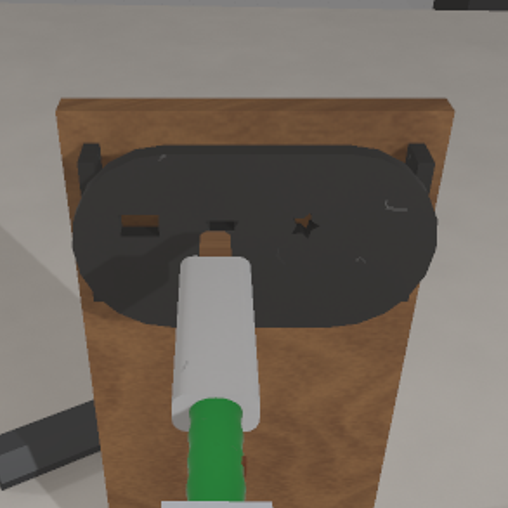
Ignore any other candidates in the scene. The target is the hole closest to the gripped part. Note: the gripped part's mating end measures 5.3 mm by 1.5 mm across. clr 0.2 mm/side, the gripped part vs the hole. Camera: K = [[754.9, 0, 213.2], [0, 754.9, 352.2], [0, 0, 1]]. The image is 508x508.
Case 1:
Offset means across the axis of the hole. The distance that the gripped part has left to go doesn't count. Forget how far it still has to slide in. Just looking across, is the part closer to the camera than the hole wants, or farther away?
closer
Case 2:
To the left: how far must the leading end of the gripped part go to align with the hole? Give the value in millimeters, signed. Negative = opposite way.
-1.2
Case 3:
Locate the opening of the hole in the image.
[221, 226]
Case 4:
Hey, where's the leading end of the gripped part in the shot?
[215, 234]
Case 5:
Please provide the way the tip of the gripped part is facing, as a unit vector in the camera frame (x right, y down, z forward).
[0.00, -0.63, 0.78]
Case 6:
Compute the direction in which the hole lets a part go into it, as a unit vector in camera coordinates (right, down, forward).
[0.00, -0.63, 0.78]
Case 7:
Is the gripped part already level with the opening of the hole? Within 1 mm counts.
no
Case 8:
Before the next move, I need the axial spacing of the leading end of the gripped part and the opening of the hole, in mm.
4.7
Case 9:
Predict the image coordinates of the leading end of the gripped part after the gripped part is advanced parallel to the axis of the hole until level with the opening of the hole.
[215, 221]
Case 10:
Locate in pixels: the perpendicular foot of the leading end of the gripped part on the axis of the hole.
[222, 239]
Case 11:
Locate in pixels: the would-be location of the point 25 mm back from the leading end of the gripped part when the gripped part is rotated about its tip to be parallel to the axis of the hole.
[215, 318]
